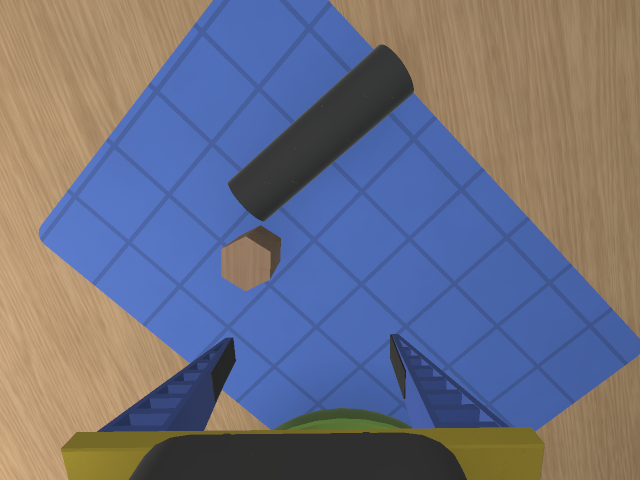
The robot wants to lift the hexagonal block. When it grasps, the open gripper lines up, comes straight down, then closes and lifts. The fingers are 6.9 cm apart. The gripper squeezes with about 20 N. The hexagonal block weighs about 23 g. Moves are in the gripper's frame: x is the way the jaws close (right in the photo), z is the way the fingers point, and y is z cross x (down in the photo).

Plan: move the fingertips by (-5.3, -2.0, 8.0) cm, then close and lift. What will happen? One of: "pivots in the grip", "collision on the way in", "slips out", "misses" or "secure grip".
secure grip

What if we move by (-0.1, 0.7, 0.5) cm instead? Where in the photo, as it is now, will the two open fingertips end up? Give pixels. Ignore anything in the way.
(236, 358) and (385, 355)

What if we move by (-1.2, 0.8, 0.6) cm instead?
(214, 357) and (360, 354)
